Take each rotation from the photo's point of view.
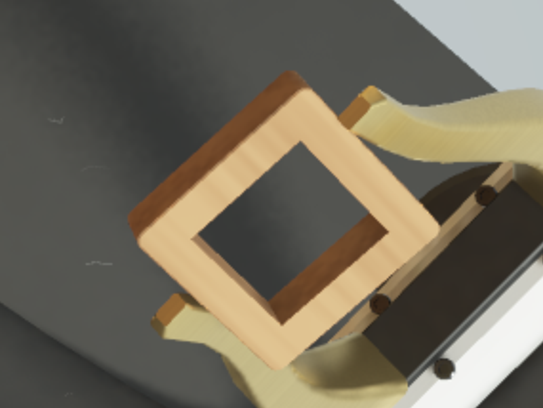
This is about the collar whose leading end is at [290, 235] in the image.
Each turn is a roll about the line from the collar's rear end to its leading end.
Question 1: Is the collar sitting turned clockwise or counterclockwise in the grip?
Clockwise
